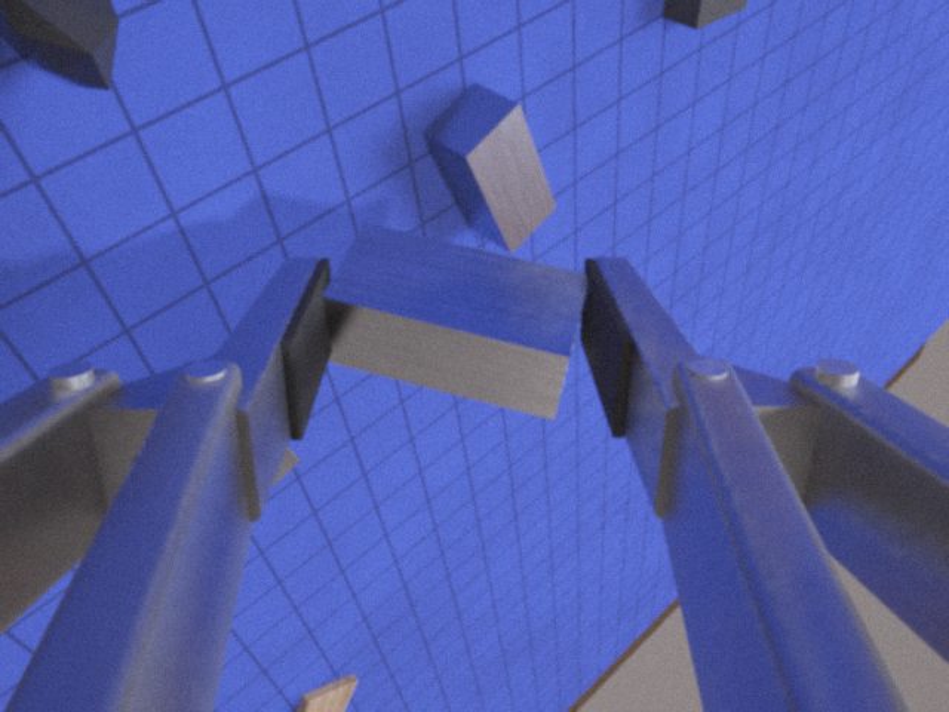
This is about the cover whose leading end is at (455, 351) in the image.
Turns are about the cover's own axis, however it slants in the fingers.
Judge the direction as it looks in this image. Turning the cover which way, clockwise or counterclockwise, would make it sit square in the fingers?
Counterclockwise

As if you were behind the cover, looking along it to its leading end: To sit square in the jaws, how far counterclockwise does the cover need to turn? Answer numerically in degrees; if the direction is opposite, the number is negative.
16
